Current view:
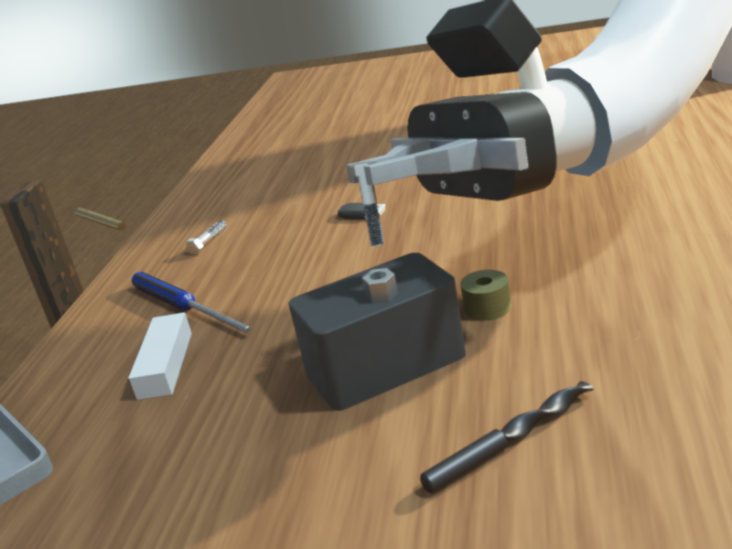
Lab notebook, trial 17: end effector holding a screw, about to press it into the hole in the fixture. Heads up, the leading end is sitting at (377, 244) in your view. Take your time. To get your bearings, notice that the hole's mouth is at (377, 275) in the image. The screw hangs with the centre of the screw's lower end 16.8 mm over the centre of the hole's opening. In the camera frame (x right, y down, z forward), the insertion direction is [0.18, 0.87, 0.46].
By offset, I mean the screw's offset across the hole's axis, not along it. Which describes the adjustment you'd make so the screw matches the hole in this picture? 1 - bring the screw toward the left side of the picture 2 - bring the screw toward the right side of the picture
1
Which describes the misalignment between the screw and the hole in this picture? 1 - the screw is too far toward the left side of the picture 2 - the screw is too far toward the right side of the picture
2
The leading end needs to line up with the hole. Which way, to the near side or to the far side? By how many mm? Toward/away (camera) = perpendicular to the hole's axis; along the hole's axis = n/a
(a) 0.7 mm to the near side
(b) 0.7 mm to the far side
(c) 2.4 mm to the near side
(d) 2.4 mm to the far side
c
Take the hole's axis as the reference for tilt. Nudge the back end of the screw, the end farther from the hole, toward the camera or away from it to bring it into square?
Toward the camera
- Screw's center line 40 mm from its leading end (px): (364, 170)
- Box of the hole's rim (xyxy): [369, 271, 386, 279]
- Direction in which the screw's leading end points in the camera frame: [0.18, 0.95, 0.24]
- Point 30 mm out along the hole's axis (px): (368, 225)
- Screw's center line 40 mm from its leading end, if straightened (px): (364, 175)
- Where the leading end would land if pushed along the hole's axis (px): (382, 272)
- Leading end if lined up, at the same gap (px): (372, 247)
